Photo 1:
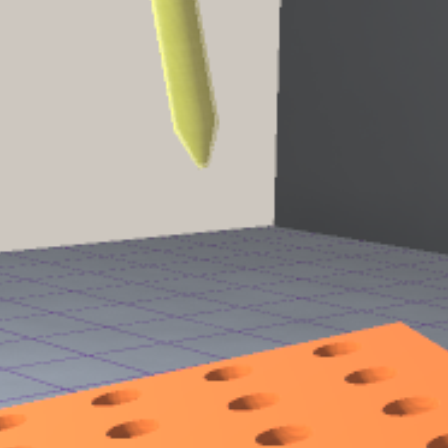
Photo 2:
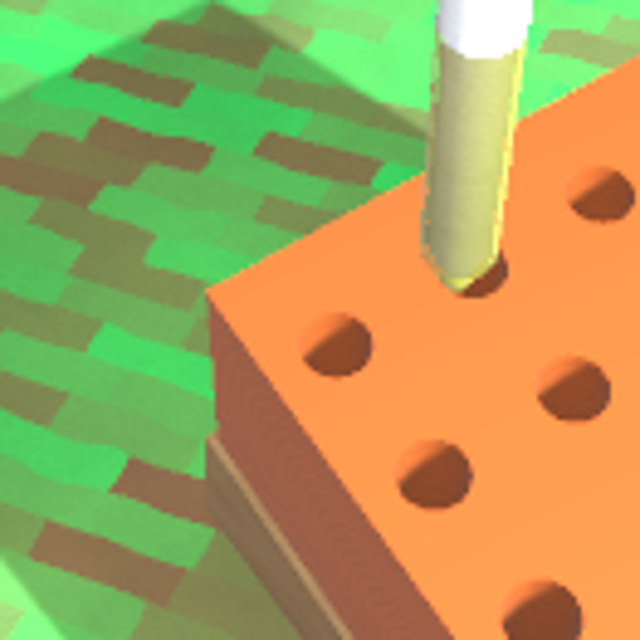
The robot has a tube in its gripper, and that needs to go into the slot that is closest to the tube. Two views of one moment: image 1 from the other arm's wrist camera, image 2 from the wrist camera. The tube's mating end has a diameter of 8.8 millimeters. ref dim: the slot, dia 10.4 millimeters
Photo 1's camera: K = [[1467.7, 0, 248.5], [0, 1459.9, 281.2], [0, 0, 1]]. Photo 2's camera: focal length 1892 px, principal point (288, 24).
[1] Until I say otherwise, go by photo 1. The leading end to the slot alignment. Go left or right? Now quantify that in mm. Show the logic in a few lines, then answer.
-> Leading end at (203, 167), slot at (228, 373)
Gap along the axis ≈ 42.6 mm
Pushed straight in, it lands at (239, 373)
Its miss has a component of 10.2 px right
Scale that way ≈ 4.95 px/mm
Offset = 10.2 / 4.95 = 2.1 mm
Answer: left, 2.1 mm

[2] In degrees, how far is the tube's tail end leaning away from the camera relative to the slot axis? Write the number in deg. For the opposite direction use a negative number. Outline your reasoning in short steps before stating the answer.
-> If it were straight, the tube would be seen about 83° from end-on
It's seen about 83° from end-on
Its tail end leans 83 - 83 = 0°
Answer: 0
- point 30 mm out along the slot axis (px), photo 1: (203, 229)
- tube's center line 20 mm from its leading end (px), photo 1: (186, 65)
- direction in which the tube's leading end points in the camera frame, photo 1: [0.16, 0.96, 0.21]
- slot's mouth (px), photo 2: (433, 474)
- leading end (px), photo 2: (454, 283)
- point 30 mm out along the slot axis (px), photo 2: (445, 357)
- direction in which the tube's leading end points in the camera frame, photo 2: [0.01, 0.64, 0.77]
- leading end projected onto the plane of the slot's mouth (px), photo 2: (435, 457)
